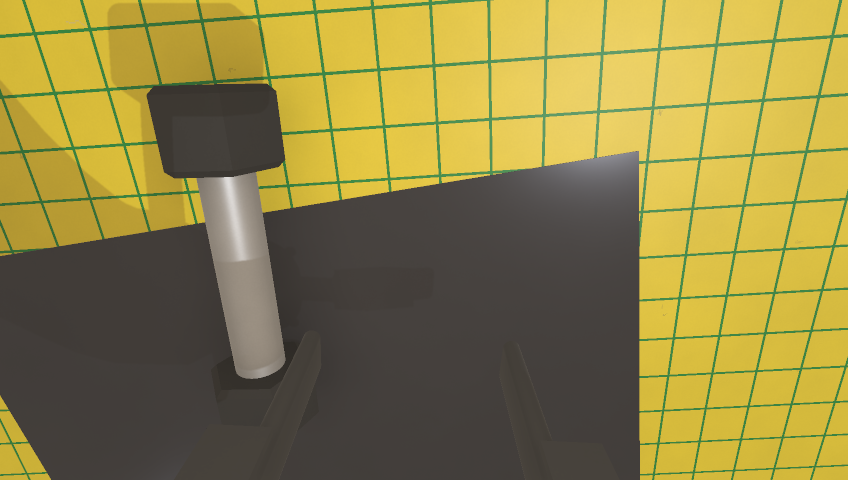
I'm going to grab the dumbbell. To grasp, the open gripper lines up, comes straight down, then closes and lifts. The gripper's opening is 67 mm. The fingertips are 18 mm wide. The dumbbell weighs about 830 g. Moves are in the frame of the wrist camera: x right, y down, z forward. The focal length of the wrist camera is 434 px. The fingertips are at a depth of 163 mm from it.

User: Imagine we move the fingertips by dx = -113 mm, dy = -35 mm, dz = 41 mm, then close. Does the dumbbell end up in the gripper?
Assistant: No

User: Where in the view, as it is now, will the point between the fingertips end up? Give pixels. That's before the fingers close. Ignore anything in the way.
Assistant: (172, 255)

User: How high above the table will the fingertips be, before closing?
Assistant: 21 mm
